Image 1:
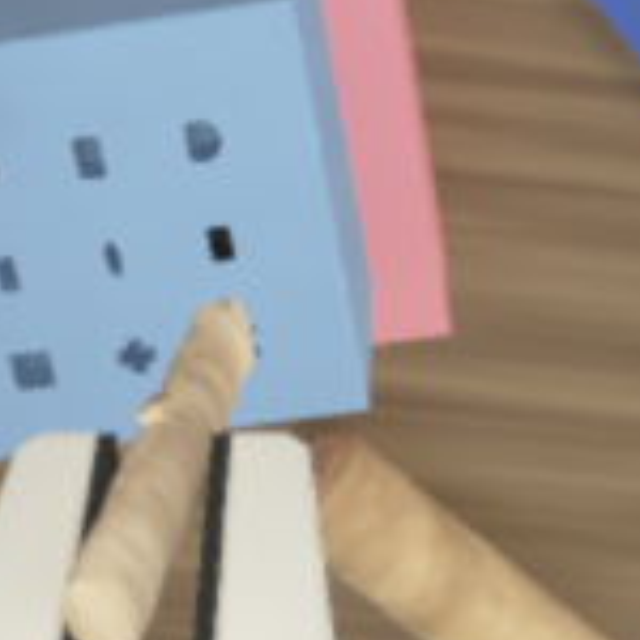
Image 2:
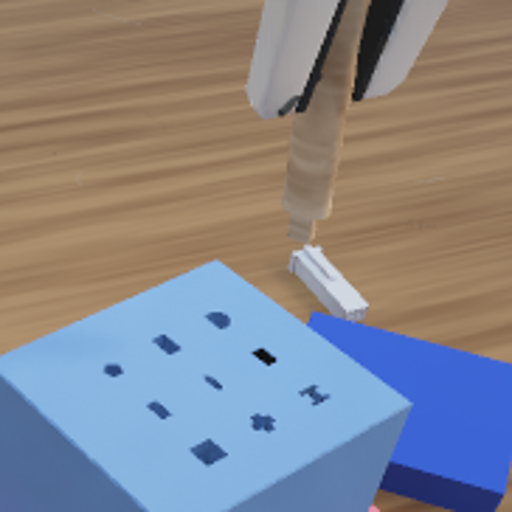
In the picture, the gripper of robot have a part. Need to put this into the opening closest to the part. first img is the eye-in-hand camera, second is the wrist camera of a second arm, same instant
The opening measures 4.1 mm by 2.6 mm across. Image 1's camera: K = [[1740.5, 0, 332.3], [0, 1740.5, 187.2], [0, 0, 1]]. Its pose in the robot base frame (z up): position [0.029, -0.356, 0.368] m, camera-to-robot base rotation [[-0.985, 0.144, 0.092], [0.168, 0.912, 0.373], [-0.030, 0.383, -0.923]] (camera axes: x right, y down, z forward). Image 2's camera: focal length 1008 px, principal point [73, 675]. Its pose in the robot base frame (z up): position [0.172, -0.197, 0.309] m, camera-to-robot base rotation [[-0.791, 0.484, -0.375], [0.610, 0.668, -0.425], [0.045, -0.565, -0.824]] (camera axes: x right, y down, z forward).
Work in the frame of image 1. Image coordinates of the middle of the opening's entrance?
[220, 244]

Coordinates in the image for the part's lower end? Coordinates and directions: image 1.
[233, 314]

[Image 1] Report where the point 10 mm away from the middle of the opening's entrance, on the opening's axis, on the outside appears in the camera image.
[211, 285]

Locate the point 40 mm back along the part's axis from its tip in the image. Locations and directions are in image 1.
[125, 562]

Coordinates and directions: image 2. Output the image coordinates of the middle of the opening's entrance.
[264, 356]

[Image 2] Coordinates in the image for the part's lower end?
[300, 237]

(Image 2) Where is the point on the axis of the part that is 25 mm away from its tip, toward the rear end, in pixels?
[327, 69]

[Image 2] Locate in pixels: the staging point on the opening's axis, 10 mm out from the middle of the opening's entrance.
[277, 304]

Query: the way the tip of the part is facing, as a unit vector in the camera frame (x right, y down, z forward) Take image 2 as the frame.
[0.05, 0.51, 0.86]

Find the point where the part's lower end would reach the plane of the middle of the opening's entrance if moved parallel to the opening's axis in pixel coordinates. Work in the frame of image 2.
[273, 345]

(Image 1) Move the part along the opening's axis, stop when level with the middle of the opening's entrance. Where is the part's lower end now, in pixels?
[249, 229]

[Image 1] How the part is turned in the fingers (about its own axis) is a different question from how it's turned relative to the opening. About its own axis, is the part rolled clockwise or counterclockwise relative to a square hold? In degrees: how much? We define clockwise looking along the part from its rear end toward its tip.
Unclear from this view: somewhere between 1 degree clockwise and 30 degrees counterclockwise. A closer look or another angle would help.

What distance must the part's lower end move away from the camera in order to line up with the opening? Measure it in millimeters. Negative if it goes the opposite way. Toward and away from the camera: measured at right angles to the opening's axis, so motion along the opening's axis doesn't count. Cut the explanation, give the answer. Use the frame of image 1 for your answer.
2.3

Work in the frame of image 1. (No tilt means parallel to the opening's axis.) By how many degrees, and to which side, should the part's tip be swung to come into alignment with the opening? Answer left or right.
7 degrees, left

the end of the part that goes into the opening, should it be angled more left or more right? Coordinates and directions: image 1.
left

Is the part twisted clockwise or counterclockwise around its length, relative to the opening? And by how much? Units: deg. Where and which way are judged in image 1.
Unclear from this view: somewhere between 6 degrees clockwise and 25 degrees counterclockwise. A closer look or another angle would help.

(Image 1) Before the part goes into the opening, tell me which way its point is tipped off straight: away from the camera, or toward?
Toward

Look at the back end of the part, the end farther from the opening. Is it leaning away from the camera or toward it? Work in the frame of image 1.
Away
